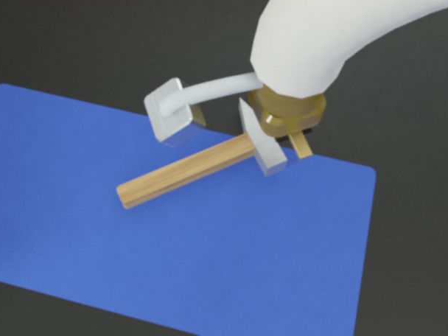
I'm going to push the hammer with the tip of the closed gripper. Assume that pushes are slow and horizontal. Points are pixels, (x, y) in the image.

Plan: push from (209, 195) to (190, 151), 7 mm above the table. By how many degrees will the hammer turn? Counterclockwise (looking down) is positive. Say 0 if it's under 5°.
-32
